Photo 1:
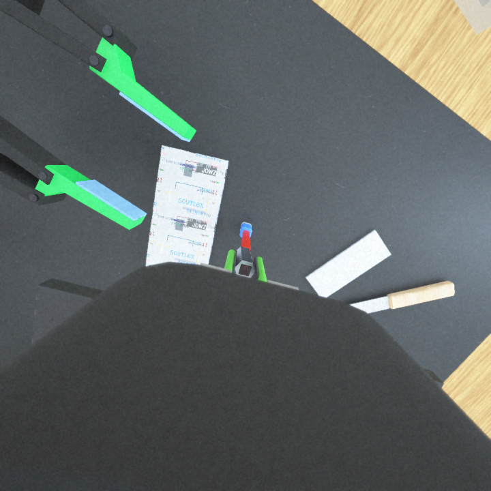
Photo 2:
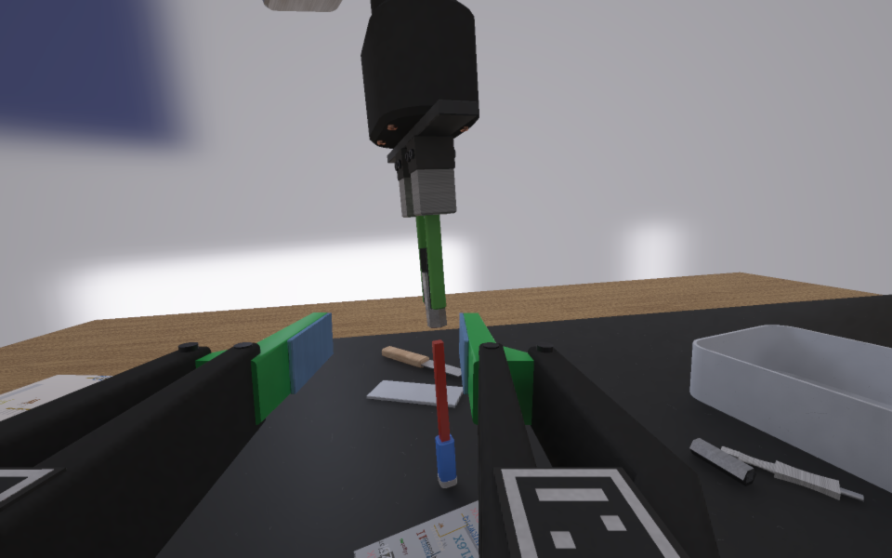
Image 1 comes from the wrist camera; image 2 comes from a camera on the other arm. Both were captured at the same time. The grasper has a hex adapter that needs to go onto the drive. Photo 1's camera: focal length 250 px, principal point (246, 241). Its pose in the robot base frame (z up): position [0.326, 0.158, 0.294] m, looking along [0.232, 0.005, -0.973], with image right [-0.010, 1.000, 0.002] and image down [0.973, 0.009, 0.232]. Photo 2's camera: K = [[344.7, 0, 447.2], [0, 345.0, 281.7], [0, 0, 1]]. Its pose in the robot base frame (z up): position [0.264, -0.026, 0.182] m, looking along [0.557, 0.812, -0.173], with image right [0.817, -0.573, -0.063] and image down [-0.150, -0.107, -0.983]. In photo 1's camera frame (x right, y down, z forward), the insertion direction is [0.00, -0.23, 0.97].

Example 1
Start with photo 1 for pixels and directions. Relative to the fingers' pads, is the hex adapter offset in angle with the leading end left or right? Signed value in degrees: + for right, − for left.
-2
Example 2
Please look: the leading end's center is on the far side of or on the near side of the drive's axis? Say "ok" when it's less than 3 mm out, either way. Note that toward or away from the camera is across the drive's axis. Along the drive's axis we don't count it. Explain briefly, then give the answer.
Photo 1: leading end at (242, 254), drive at (245, 251)
Photo 2: leading end at (437, 325), drive at (437, 341)
Let g be the gap along the axis, d the offset away from photo 1's camera, and s the offset to the right in photo 1
s ≈ -2.1 mm
In photo 1 it looks 2.5 mm out along the axis: 0.27 g + 0.96 d + 0.02 s = 2.5
In photo 2 it looks 10.3 mm out along the axis: 0.94 g + 0.17 d + 0.29 s = 10.3
Solving: g = 11.7 mm, d = -0.6 mm
Final answer: ok
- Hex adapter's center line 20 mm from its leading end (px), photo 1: (244, 262)
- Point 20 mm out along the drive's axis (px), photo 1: (245, 258)
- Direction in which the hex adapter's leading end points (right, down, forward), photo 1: [-0.05, -0.22, 0.97]
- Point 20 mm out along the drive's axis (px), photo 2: (435, 312)
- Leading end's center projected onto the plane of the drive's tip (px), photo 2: (438, 342)
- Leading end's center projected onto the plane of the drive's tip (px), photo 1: (243, 250)
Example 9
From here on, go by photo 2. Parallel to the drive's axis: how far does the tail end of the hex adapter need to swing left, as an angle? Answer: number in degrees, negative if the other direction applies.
-2
